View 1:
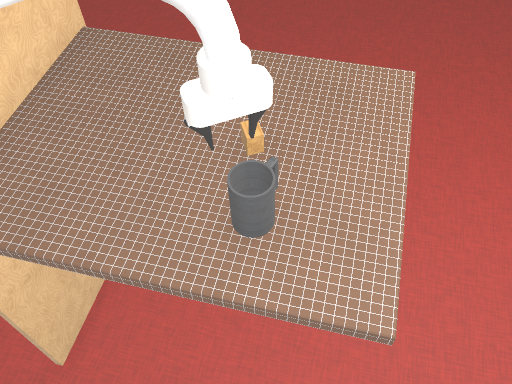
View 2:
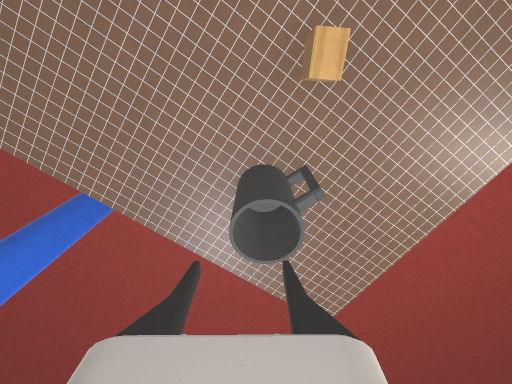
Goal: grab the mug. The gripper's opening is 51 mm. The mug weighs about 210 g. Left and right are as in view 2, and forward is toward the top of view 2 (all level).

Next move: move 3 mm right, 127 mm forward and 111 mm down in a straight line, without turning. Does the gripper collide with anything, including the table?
No.
